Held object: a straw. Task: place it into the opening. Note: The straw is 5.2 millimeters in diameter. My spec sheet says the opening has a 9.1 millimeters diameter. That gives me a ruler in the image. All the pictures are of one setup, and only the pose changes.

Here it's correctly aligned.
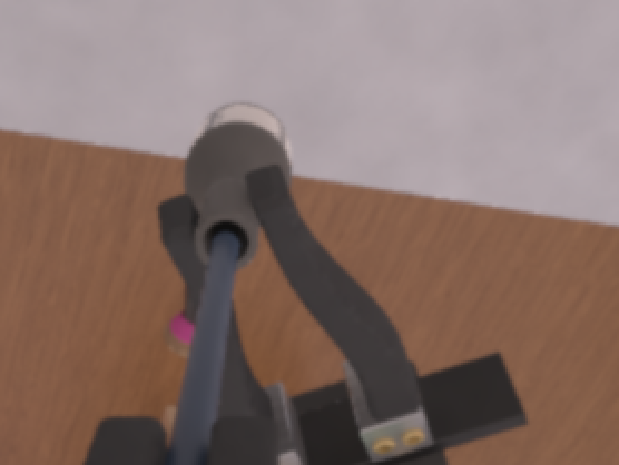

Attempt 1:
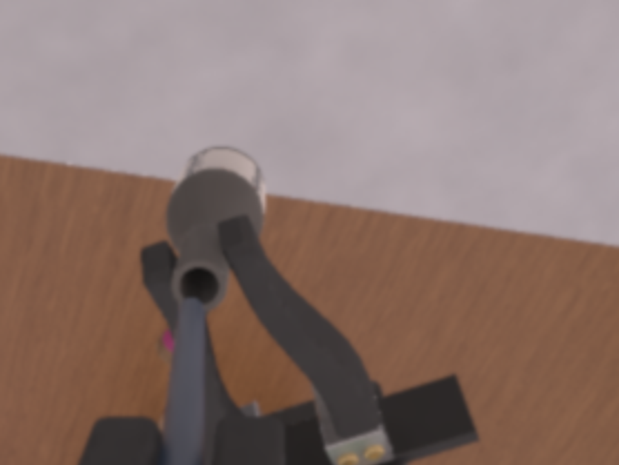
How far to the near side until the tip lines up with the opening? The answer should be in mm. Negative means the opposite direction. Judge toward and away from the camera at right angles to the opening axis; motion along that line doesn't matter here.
-4.4
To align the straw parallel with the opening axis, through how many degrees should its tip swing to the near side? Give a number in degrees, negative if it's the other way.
10
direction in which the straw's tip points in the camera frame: [-0.06, -0.05, 1.00]

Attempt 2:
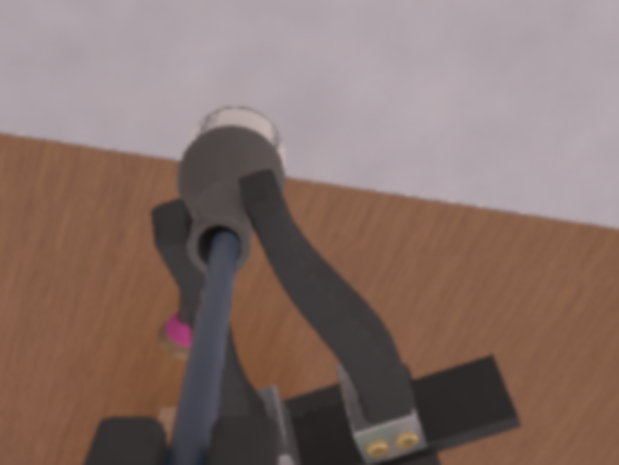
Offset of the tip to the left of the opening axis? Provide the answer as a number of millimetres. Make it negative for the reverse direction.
-1.2
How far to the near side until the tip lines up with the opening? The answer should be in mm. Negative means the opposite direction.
-1.2
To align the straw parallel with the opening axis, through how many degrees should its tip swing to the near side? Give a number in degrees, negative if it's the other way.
0
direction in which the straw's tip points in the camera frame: [0.01, -0.20, 0.98]

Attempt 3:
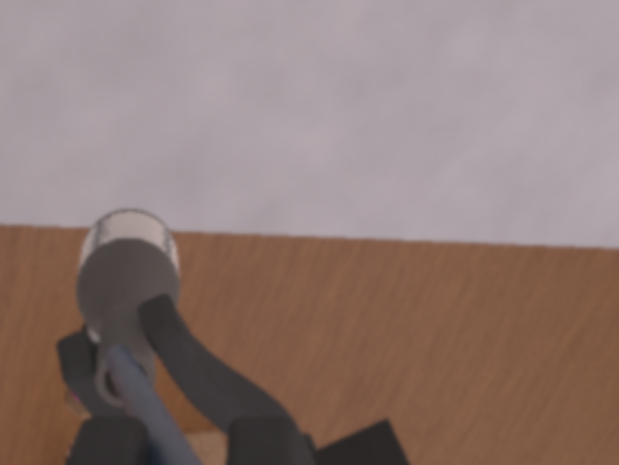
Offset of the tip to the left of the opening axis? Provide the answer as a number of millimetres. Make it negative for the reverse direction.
1.7
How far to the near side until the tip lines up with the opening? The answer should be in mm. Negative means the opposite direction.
-10.3
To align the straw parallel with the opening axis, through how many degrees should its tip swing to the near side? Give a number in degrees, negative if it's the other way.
15
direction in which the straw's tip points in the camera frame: [-0.21, 0.06, 0.97]

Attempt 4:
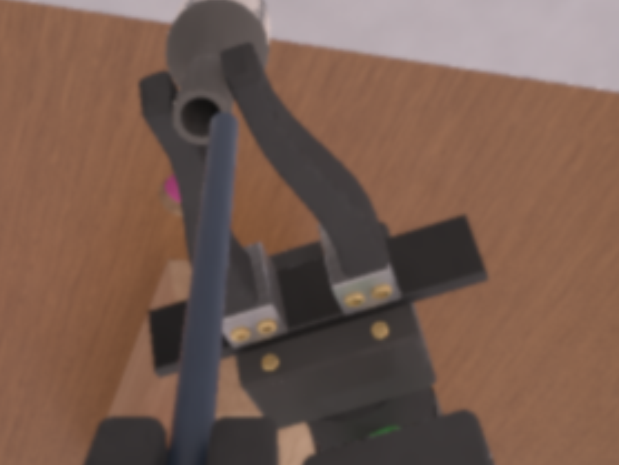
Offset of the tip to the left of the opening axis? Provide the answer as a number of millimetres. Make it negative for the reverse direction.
-4.9
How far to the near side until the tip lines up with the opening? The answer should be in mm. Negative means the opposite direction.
-7.7
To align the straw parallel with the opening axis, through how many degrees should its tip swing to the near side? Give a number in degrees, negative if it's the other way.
-9
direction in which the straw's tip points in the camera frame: [0.01, -0.49, 0.87]

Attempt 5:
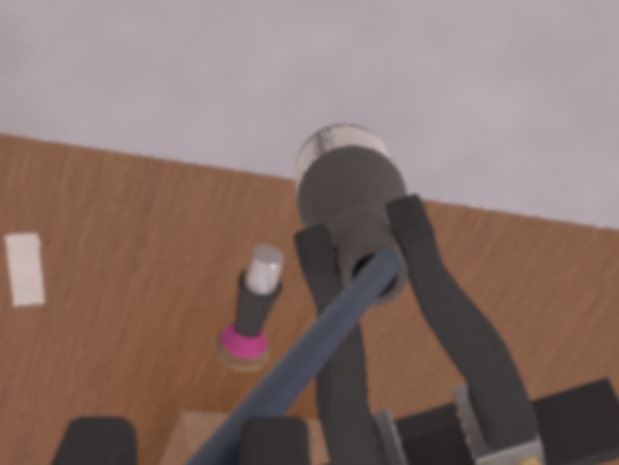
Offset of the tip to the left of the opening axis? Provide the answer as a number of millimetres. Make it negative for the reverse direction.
-3.1
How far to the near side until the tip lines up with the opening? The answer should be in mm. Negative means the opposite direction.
-2.3
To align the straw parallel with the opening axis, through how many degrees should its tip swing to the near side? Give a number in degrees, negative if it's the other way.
8
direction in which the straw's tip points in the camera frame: [0.33, -0.17, 0.93]

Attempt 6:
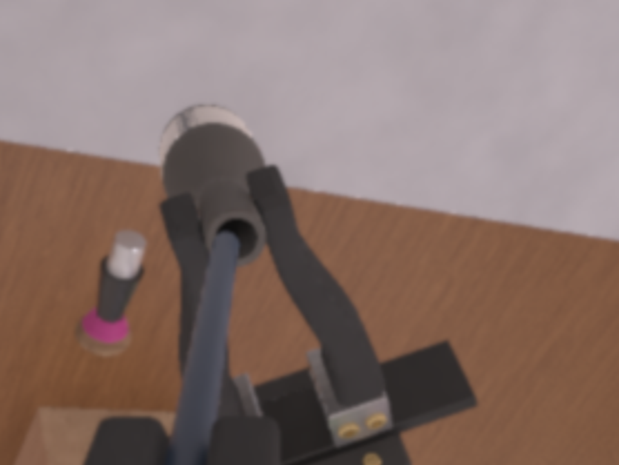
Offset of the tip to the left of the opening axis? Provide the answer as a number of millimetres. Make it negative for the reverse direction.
2.4
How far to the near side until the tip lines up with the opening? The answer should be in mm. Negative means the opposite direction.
-3.1
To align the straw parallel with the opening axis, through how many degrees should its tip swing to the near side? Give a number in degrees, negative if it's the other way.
2
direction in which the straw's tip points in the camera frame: [0.01, -0.20, 0.98]

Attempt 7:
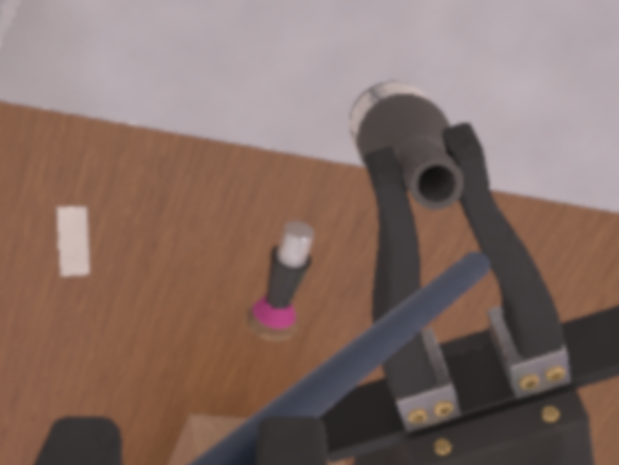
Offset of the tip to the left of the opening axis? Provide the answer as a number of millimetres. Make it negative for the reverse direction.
0.3
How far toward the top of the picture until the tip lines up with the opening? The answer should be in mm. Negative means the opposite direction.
4.7
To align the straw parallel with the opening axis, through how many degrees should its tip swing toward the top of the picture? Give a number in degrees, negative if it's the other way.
-1
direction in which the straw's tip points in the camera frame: [0.50, -0.17, 0.85]
